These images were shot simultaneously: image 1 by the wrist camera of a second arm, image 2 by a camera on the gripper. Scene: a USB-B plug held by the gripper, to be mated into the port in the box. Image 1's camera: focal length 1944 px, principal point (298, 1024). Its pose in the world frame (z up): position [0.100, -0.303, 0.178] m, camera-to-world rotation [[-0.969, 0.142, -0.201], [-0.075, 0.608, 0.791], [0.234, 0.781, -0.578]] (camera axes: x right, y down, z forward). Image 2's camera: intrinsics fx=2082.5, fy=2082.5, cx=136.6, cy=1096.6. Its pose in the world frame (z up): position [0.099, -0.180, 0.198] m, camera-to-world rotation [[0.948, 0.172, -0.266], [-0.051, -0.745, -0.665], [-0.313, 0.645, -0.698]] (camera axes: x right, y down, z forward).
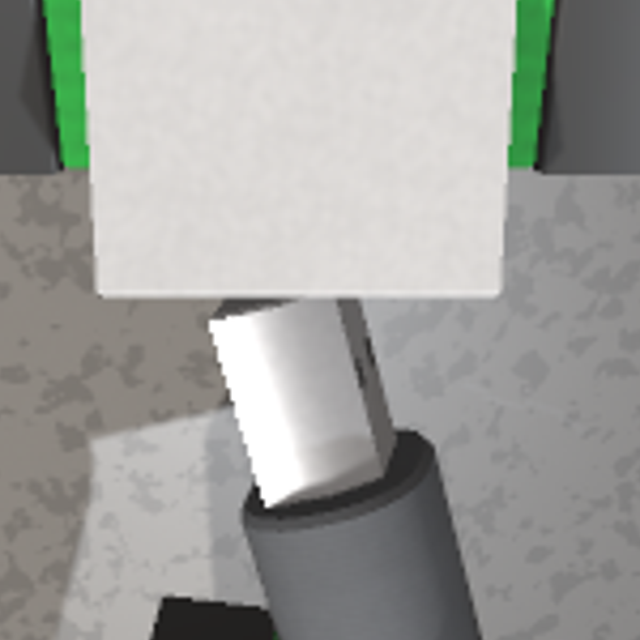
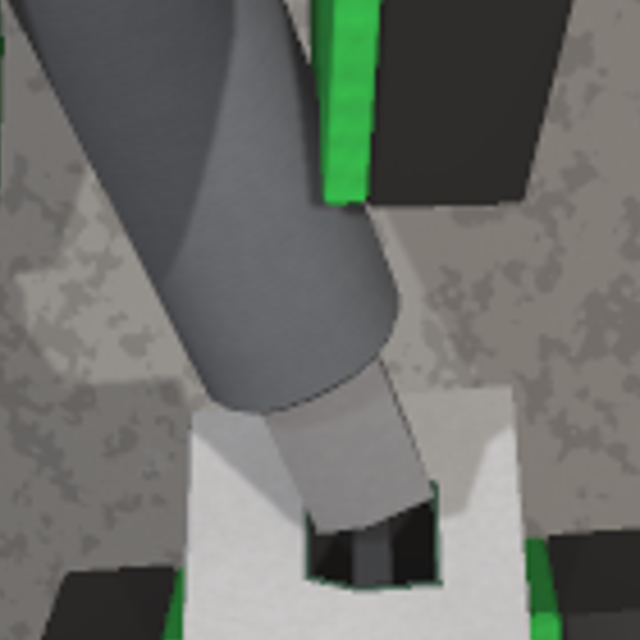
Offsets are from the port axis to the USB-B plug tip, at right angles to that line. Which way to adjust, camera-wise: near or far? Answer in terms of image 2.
Near.
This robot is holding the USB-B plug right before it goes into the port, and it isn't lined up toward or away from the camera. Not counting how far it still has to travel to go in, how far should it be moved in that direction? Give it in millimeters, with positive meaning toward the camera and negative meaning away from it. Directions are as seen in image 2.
+2.0 mm
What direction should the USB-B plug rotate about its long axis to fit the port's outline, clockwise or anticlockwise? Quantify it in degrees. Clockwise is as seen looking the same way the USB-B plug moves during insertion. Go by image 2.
11 degrees clockwise
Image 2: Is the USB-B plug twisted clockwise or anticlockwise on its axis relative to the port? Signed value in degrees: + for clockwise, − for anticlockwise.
-11
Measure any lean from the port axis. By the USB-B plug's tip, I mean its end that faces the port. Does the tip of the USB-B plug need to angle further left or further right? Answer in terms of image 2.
Further left
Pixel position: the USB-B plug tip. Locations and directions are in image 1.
(280, 281)
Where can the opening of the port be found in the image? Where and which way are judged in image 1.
(277, 243)
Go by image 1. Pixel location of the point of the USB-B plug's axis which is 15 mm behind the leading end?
(347, 517)
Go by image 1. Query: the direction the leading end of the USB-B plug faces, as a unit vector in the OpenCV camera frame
[-0.27, -0.77, -0.57]
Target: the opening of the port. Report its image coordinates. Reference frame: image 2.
(371, 537)
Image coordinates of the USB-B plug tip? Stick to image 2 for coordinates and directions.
(366, 483)
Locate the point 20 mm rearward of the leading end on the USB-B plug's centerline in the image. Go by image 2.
(247, 220)
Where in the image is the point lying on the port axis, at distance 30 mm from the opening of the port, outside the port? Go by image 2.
(342, 98)
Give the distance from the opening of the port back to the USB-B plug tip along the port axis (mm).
2.6
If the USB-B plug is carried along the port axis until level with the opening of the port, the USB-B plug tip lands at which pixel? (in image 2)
(368, 515)
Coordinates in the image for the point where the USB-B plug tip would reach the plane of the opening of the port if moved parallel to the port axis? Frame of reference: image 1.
(280, 234)
